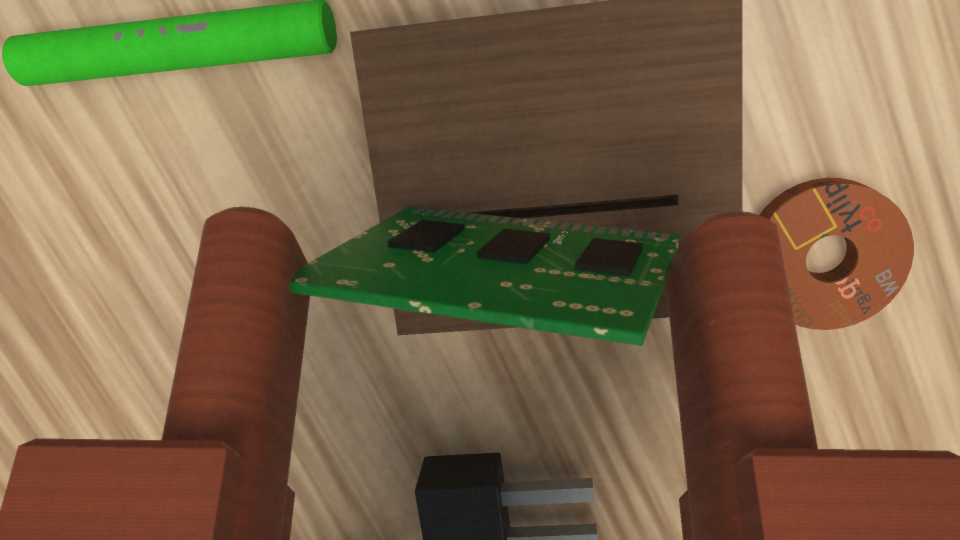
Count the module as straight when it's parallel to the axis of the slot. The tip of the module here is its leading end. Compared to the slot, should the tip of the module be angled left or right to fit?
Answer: Left.

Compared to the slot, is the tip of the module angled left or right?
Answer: Right.

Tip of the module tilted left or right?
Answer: Right

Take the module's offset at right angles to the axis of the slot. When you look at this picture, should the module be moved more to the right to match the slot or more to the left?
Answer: right

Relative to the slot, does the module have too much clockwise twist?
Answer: Yes.

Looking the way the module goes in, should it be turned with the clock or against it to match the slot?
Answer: Against it
